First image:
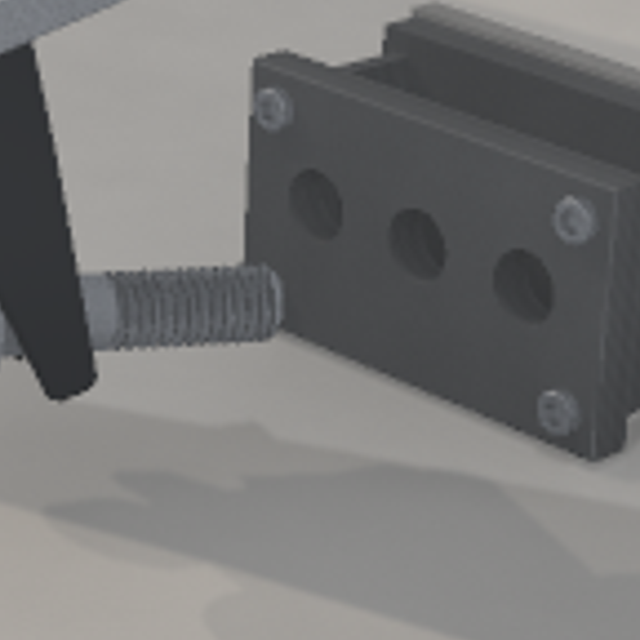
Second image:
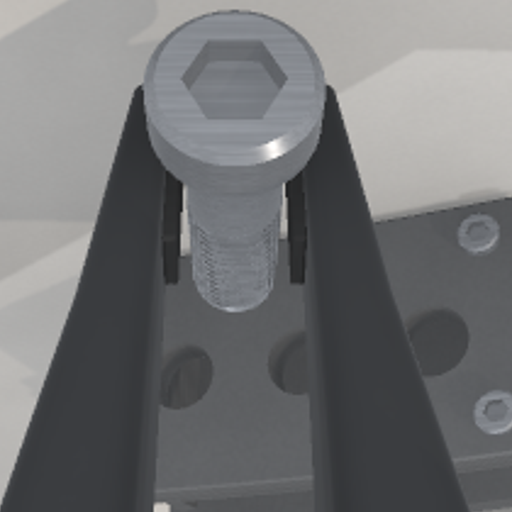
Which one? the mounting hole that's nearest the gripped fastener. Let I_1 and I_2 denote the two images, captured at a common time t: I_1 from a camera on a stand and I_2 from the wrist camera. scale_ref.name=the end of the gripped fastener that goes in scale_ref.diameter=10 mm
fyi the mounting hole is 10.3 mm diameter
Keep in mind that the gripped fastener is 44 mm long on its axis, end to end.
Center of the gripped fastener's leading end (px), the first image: (267, 302)
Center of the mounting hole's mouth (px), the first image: (416, 246)
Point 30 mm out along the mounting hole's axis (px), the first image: (253, 299)
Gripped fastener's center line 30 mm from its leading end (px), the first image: (42, 315)
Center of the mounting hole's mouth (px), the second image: (302, 359)
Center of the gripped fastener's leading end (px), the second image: (234, 274)
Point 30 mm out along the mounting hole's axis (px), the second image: (220, 276)
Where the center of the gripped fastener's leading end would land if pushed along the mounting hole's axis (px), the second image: (305, 350)
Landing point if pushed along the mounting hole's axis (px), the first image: (413, 254)
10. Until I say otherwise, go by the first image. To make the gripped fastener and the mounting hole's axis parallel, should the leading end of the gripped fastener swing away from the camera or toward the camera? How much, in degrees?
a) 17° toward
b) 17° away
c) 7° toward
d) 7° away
b
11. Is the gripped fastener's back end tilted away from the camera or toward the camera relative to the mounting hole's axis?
Away
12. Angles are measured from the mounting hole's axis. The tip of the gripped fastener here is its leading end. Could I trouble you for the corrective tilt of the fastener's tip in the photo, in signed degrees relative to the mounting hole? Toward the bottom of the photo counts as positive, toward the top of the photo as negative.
-14°
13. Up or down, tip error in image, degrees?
Down 14°
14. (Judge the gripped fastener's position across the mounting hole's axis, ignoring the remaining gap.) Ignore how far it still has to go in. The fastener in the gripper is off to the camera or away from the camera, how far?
Away from the camera, 1.1 mm.
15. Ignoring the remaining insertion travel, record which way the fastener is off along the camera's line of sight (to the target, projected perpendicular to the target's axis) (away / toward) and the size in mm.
Away, 1.1 mm
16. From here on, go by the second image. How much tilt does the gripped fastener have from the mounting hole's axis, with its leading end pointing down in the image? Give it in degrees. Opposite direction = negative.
-4
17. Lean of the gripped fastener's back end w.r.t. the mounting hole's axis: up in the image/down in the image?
Down
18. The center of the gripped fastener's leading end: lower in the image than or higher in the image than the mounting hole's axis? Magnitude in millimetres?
Higher, 1.4 mm
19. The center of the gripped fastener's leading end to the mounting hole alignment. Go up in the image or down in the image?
Down
